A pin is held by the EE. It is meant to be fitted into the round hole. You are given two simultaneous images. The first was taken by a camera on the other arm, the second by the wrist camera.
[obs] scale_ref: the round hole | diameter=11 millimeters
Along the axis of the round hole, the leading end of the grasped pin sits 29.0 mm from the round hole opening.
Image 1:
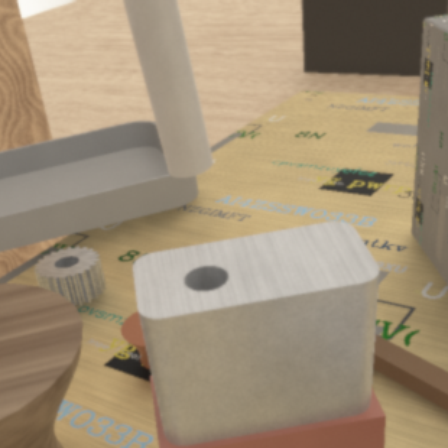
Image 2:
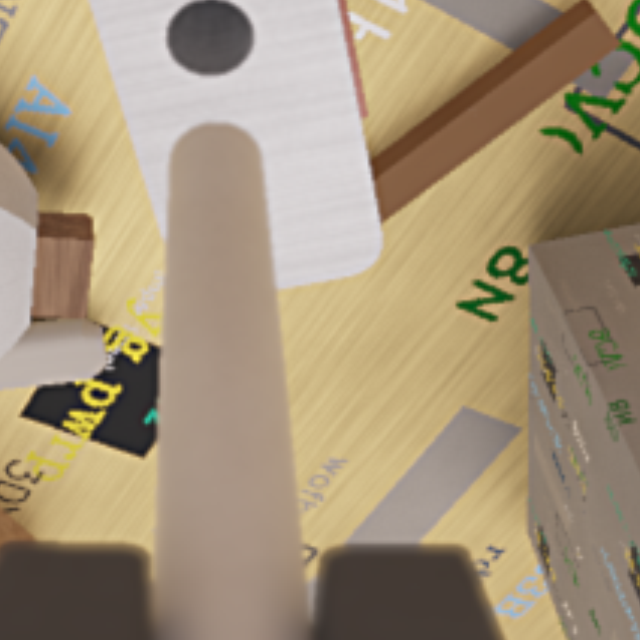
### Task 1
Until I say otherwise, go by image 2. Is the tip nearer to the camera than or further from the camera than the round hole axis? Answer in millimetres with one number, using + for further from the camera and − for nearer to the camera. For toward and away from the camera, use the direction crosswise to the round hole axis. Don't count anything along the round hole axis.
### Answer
-0.2
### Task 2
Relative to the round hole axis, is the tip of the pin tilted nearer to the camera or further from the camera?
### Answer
Further
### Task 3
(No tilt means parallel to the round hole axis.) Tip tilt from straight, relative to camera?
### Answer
6° away from the camera.
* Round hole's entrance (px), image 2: (210, 37)
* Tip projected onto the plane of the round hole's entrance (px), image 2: (212, 36)
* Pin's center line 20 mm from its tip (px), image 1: (168, 73)
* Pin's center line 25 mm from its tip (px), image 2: (220, 293)
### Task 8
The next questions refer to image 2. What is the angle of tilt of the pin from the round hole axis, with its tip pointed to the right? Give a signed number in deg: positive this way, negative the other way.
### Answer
0
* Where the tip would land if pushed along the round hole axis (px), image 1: (205, 277)
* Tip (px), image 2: (216, 164)
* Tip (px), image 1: (191, 166)
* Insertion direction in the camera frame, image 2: [-0.02, -0.60, 0.80]
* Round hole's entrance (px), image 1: (206, 278)
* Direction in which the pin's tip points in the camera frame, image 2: [-0.02, -0.51, 0.86]
